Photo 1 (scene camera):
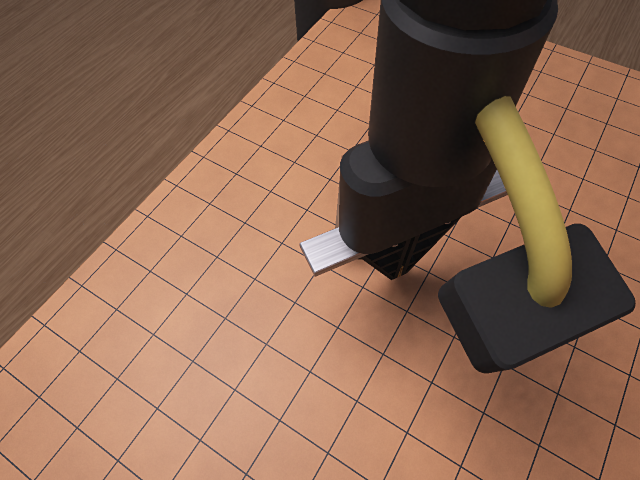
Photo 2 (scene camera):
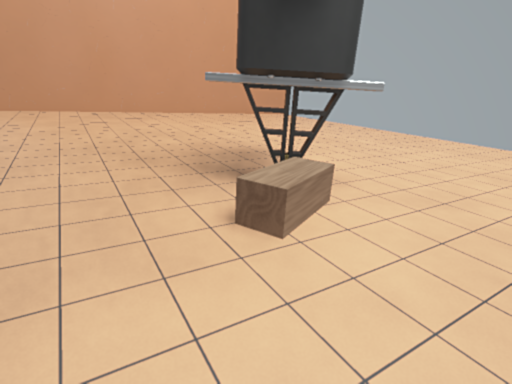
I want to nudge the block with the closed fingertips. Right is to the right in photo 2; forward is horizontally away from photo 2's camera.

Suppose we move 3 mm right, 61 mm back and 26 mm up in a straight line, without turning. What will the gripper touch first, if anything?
The block
